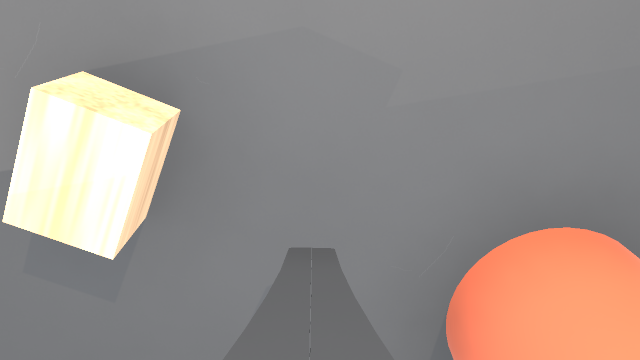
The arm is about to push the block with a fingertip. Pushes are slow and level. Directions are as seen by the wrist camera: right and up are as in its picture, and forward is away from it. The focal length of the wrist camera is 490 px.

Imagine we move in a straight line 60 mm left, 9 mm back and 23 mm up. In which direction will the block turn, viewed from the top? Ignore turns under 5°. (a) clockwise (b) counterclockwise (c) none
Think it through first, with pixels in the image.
The push goes from (311, 254) to (105, 179).
In the image, it goes mostly left.
The center of mass is at (97, 162). Projected to the push's height, it's at (83, 172).
The push's line passes through the center of mass.
Pushing left, through the center of mass, slides it with almost no turn.
Answer: c
